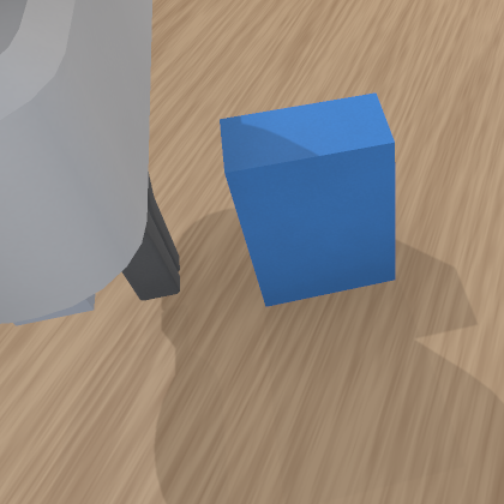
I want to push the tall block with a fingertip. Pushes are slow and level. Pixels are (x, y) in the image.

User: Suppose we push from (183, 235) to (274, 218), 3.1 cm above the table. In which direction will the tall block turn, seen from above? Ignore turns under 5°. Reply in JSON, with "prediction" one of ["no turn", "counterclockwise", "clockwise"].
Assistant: {"prediction": "no turn"}
